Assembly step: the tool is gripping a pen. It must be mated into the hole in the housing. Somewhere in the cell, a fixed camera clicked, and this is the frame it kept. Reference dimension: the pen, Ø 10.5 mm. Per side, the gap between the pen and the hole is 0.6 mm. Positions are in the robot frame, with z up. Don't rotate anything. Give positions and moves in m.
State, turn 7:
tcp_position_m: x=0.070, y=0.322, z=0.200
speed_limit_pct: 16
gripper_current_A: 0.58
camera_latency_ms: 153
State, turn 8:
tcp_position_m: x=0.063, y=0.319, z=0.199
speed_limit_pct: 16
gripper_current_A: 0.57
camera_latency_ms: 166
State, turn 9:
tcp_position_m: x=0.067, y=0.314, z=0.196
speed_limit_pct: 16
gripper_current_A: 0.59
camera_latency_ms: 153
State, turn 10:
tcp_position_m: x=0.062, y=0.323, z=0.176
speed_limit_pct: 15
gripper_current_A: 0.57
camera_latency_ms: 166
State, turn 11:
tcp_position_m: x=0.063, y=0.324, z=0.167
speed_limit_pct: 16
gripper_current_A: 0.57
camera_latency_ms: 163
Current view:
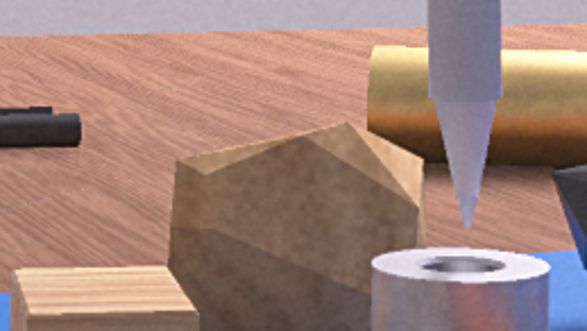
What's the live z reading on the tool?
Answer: 0.167
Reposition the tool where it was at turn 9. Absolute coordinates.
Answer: x=0.067, y=0.314, z=0.196
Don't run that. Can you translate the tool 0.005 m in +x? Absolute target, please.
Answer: x=0.068, y=0.324, z=0.167
